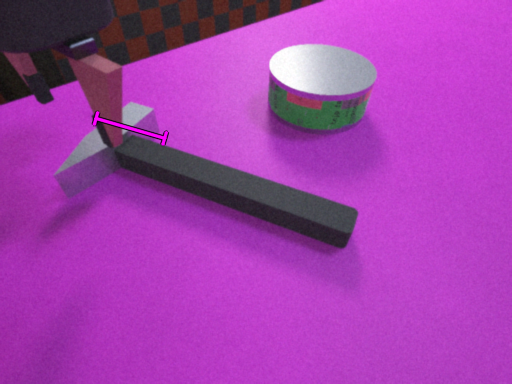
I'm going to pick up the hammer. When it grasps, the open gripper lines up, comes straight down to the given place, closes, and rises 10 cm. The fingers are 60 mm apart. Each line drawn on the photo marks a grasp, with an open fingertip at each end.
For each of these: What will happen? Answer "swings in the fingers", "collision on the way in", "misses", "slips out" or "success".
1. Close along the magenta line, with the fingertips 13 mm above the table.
success
